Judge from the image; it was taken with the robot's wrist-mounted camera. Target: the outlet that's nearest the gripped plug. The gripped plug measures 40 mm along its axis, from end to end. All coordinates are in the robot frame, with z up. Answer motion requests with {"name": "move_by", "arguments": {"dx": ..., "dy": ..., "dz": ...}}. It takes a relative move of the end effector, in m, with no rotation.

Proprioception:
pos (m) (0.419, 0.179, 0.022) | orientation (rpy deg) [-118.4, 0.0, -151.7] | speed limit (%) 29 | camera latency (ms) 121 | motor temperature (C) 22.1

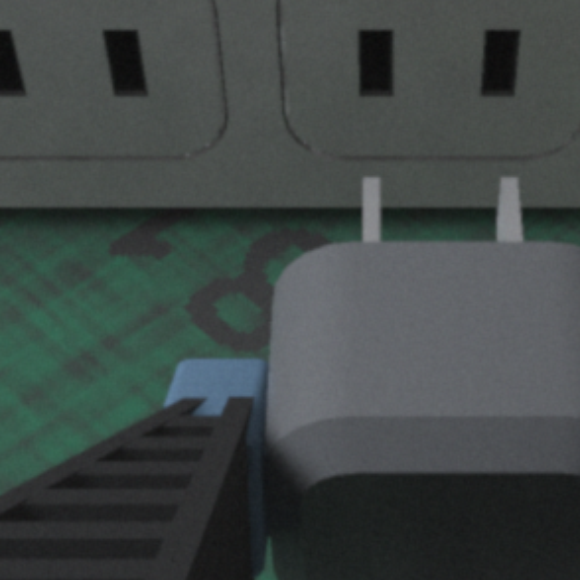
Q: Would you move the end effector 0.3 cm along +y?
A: {"name": "move_by", "arguments": {"dx": 0.000, "dy": 0.003, "dz": 0.000}}
